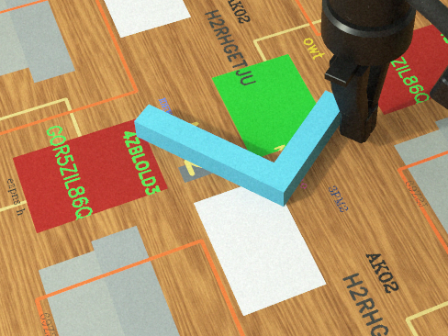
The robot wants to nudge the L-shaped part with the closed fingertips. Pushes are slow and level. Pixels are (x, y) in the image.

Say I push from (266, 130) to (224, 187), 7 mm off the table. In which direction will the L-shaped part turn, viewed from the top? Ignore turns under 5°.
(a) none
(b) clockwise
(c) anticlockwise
a
